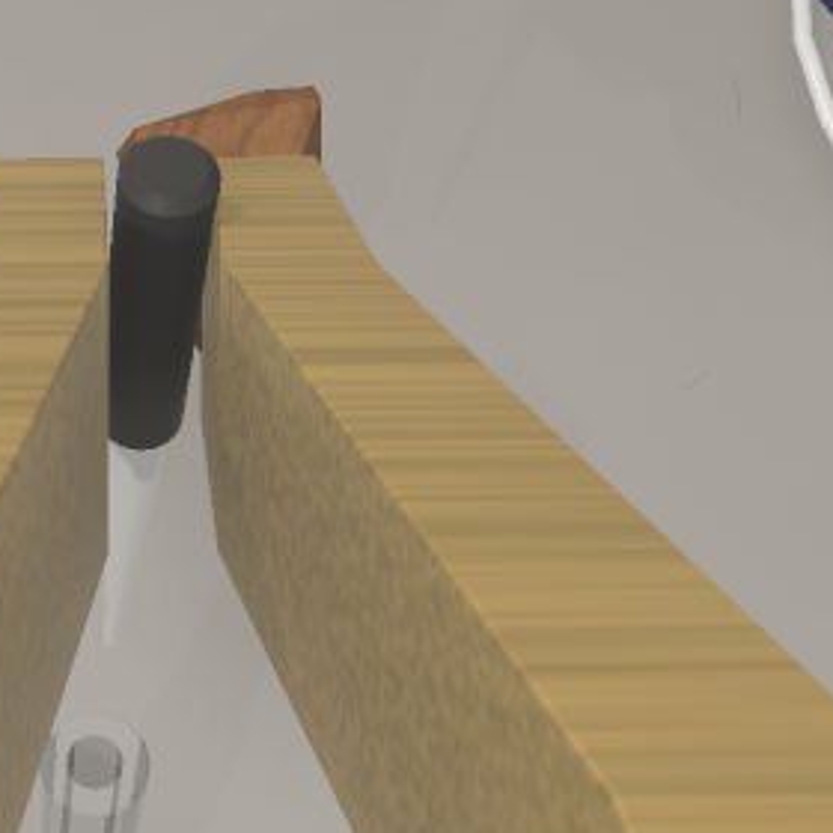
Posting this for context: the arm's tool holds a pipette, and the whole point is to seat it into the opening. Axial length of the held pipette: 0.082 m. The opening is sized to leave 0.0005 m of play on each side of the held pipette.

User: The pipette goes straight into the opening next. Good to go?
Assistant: Yes. It's lined up and straight, so slide it straight in.
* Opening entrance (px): (94, 762)
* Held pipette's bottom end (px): (110, 644)
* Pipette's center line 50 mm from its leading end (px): (141, 398)
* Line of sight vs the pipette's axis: 25°
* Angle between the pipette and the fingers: 58°
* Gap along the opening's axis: 33.0 mm
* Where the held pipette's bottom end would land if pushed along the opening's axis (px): (96, 761)
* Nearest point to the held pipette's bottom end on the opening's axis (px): (108, 645)
